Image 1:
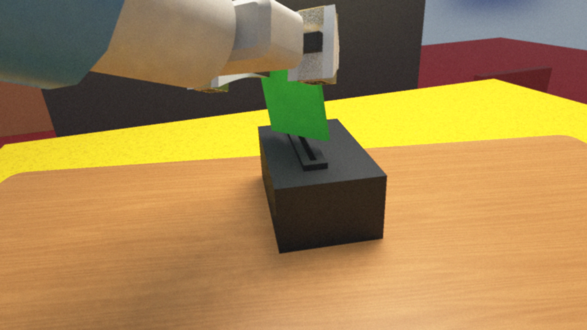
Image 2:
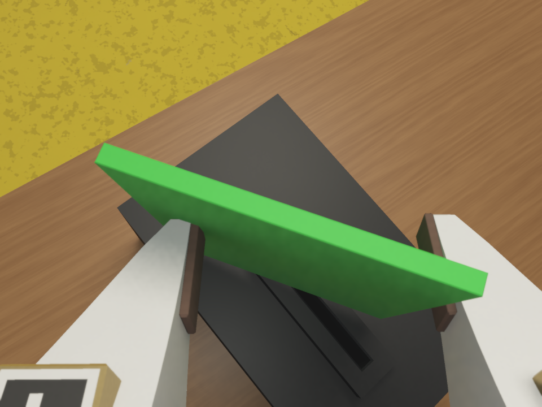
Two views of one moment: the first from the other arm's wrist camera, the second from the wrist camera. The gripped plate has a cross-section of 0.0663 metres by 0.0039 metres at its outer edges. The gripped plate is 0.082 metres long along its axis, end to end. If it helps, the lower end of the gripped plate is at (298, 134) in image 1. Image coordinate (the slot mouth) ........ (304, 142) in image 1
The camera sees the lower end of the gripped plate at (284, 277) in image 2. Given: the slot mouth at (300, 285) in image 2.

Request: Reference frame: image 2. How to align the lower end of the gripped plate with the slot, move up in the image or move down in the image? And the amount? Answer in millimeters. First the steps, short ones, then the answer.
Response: Leading end at (284, 277), slot at (300, 285)
Gap along the axis ≈ 4.7 mm
Pushed straight in, it lands at (282, 279)
Its miss has a component of 5.5 px up in the image
Scale that way ≈ 2.99 px/mm
Offset = 5.5 / 2.99 = 1.8 mm
Answer: down, 1.8 mm

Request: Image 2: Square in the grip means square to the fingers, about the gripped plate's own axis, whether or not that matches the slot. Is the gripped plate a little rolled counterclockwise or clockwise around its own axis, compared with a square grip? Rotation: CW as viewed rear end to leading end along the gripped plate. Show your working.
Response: Across its leading end, its midline runs from (191, 244) to (382, 313)
Square in the fingers, that would run from (184, 279) to (386, 276)
So it's rolled about 20° clockwise
Answer: clockwise

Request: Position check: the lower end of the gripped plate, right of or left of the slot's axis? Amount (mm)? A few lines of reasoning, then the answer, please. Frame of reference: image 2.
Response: Leading end at (284, 277), slot at (300, 285)
Gap along the axis ≈ 4.7 mm
Pushed straight in, it lands at (282, 279)
Its miss has a component of 17.8 px left
Scale that way ≈ 2.93 px/mm
Offset = 17.8 / 2.93 = 6.1 mm
Answer: left, 6.1 mm

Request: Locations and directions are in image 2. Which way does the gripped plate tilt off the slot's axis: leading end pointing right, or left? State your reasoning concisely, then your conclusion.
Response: Leading end at (284, 277)
50 mm back along its center line: (283, 250)
If it were straight, that would be at (315, 249)
The difference has a component of 32.0 px left
At about 4.35 px/mm, that's 32.0 / 4.35 = 7.4 mm
Its rear end leans asin(7.4 / 50) = 9° that way, so its leading end points right
Answer: right

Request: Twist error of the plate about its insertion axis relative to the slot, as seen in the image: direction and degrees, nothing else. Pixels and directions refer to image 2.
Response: counterclockwise 30°
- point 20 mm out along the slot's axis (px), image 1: (303, 117)
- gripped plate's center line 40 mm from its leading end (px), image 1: (289, 83)
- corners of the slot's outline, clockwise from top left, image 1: (294, 128), (299, 127), (316, 159), (310, 160)
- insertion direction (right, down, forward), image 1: [0.05, 0.90, 0.43]
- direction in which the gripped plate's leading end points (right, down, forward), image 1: [0.18, 0.92, 0.36]
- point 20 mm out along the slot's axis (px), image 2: (312, 277)
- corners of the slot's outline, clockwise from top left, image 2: (233, 214), (242, 207), (371, 360), (362, 369)
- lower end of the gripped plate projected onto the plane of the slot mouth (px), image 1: (298, 140)
